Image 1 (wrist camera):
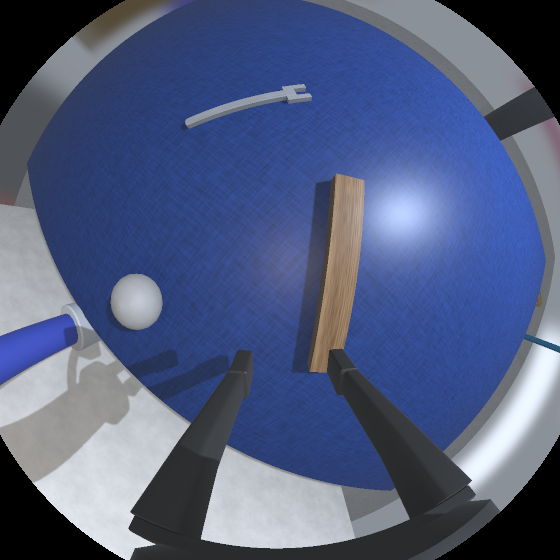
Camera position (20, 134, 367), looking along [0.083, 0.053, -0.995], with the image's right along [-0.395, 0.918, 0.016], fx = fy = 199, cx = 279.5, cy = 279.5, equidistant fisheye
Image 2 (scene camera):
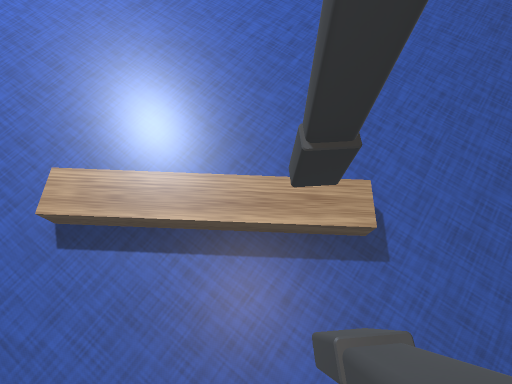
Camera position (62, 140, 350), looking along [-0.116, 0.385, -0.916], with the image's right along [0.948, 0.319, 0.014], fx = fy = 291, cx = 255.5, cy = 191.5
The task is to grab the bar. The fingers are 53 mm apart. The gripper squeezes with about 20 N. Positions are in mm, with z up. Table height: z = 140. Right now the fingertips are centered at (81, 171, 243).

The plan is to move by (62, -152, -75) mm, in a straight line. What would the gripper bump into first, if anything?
The ball
